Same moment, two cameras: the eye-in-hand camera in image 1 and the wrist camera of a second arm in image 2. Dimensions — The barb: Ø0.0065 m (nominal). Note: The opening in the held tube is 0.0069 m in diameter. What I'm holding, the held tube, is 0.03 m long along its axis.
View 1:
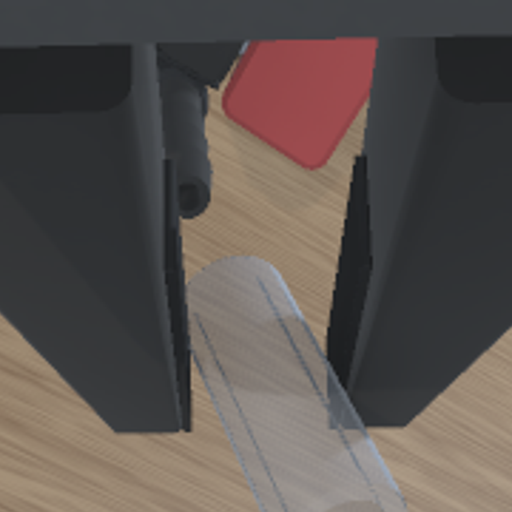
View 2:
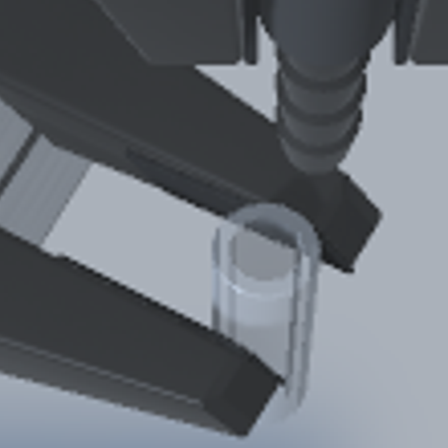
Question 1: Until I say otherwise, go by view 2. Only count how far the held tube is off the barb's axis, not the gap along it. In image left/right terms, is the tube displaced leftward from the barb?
Yes

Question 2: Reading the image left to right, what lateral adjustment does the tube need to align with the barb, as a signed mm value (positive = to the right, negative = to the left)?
+4 mm

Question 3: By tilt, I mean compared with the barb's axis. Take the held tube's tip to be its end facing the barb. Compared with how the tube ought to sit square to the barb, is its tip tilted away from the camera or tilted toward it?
Away from the camera
